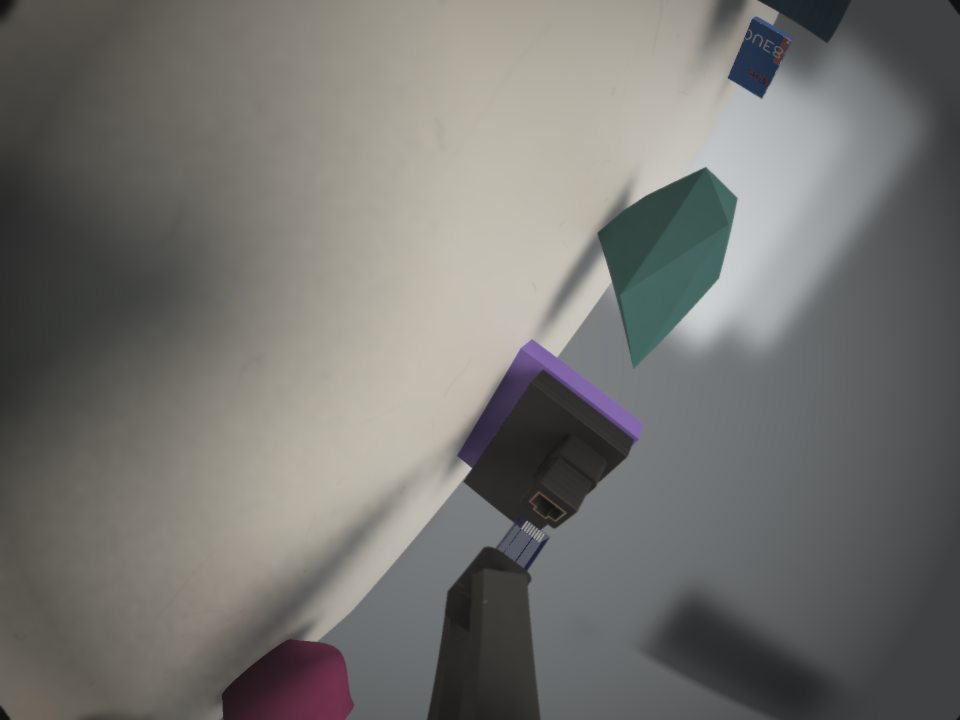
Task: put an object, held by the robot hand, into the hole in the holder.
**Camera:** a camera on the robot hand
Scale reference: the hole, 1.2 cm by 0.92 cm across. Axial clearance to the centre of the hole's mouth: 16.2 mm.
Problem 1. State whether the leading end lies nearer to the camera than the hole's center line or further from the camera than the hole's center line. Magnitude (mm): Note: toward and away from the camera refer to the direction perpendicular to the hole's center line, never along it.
6 mm nearer

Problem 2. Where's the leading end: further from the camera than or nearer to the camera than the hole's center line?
nearer

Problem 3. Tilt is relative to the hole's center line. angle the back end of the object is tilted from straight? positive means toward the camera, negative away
-11.7°

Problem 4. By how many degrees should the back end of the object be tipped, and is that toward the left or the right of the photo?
1.7°, toward the right.

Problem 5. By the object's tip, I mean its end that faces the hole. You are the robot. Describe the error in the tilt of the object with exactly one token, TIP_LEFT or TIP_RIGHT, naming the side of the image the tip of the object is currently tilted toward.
TIP_RIGHT
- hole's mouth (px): (547, 507)
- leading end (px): (532, 528)
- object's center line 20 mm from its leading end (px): (498, 575)
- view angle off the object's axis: 66.6°
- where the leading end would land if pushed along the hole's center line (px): (552, 497)
